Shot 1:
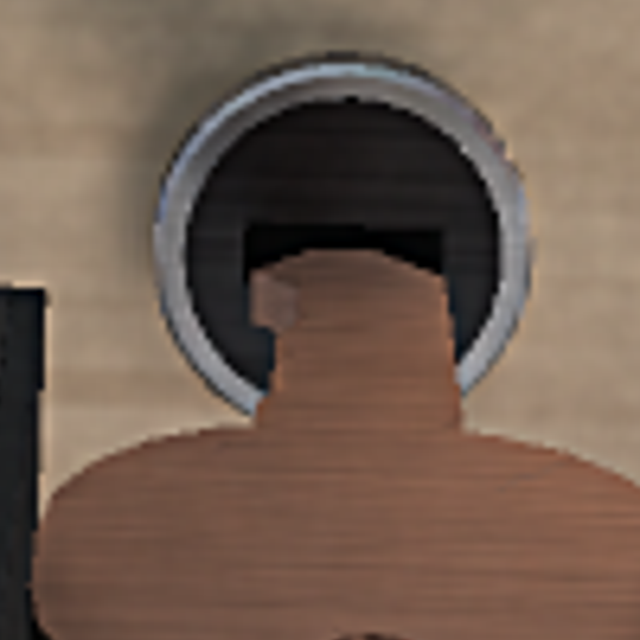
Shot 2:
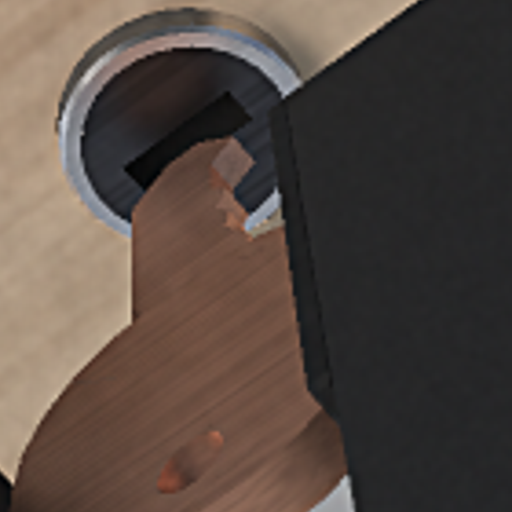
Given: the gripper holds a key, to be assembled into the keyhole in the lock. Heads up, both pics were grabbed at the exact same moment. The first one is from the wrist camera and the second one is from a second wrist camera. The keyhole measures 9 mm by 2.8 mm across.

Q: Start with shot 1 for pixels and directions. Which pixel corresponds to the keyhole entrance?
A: [343, 255]
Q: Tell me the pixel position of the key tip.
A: [343, 273]
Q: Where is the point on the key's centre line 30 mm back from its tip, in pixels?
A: [365, 586]
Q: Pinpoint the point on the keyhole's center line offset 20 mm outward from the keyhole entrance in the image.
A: [360, 383]
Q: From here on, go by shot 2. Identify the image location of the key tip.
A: [193, 166]
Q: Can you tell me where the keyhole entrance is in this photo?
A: [187, 143]
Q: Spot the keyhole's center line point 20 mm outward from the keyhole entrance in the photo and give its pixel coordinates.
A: [218, 304]
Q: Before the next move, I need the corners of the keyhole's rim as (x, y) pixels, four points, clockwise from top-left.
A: [122, 167], [227, 90], [253, 118], [148, 195]
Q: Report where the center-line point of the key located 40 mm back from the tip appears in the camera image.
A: [211, 498]
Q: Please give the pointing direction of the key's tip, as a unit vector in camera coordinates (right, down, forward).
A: [0.00, -0.34, 0.94]
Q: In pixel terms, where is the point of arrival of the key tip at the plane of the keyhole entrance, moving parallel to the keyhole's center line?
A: [189, 142]
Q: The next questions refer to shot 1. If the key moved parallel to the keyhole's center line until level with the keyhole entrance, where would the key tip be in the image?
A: [341, 254]
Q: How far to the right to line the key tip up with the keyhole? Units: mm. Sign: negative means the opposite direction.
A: +0.1
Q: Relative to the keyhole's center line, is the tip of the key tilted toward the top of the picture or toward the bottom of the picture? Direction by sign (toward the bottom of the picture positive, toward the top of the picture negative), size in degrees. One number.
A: -7
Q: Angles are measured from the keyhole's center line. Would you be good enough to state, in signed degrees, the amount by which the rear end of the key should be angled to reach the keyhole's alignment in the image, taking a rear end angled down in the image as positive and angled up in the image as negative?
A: -7°
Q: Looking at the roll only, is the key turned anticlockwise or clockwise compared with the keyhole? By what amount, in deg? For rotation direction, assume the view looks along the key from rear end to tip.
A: 0 degrees
